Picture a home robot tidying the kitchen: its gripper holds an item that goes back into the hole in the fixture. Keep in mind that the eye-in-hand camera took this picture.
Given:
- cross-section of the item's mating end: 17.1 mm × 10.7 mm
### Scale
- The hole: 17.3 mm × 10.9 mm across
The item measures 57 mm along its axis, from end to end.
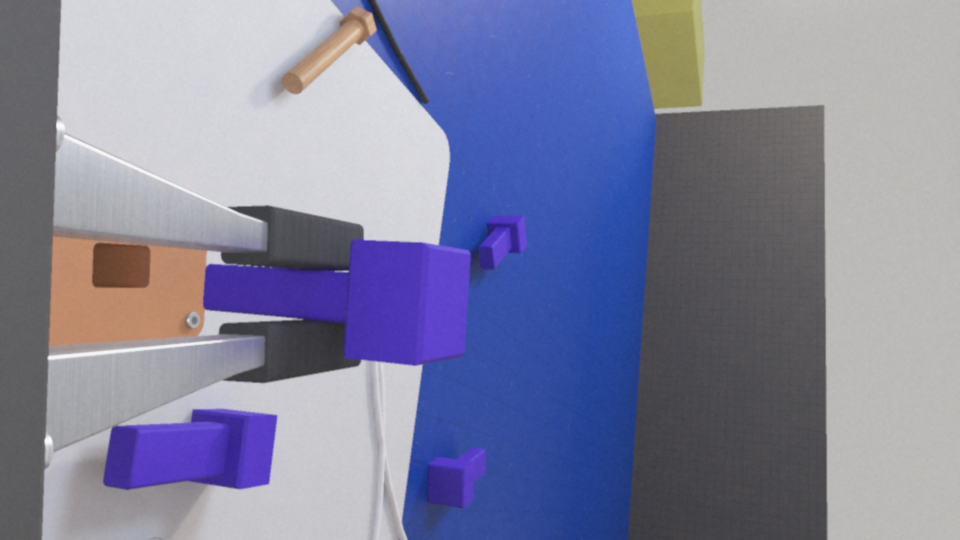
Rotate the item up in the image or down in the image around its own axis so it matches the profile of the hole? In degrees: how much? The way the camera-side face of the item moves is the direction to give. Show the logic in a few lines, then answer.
Across its tip, its midline runs from (226, 308) to (229, 266)
Matched to the hole, that would run from (227, 308) to (229, 266)
So it's rolled about 1° up in the image
Final answer: down, 1°

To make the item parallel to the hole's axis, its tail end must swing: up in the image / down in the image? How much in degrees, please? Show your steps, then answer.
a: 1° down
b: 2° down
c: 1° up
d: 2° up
Tip at (228, 287)
50 mm back along its center line: (419, 301)
If it were straight, that would be at (419, 295)
The difference has a component of 6.7 px down in the image
At about 4.72 px/mm, that's 6.7 / 4.72 = 1.4 mm
Its tail end leans asin(1.4 / 50) = 2° that way, so its tip points up in the image
Final answer: d

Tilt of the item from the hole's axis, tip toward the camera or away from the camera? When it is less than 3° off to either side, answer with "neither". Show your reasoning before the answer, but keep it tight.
If it were straight, the item would be seen about 50° from end-on
It's seen about 50° from end-on
Its tail end leans 50 - 50 = 0°
Final answer: neither

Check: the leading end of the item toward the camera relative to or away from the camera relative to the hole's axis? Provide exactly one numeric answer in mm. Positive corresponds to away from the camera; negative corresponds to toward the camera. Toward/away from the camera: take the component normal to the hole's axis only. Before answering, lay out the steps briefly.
Tip at (228, 287), hole at (122, 266)
Gap along the axis ≈ 30.3 mm
Pushed straight in, it lands at (130, 283)
Its miss has a component of 8.9 px away from the camera
Scale that way ≈ 3.27 px/mm
Offset = 8.9 / 3.27 = 2.7 mm
Final answer: 2.7
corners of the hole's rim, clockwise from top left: (93, 242), (150, 245), (149, 287), (91, 288)
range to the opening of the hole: 19.7 cm
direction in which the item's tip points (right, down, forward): [-0.93, -0.05, 0.35]
